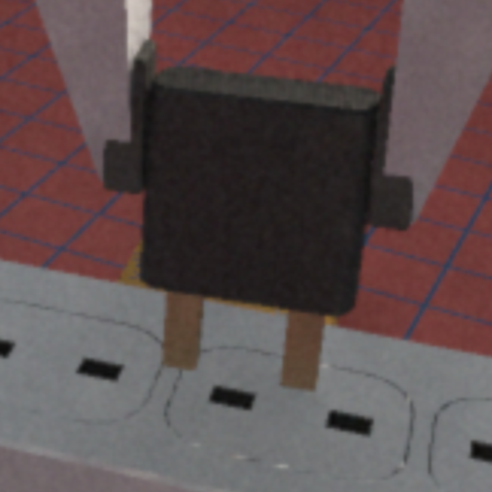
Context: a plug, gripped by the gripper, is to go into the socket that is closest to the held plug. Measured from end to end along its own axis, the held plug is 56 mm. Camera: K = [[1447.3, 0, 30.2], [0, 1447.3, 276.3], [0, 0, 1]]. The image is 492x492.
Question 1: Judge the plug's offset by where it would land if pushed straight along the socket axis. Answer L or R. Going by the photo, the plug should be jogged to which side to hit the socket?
R

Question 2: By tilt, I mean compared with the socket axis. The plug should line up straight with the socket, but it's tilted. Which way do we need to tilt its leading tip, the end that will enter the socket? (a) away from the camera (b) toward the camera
a

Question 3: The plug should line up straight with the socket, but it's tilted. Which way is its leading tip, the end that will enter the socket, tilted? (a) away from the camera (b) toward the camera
b

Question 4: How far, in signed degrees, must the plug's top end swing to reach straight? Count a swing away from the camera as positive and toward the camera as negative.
-4°

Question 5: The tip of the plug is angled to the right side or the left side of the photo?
It is angled to the right side.
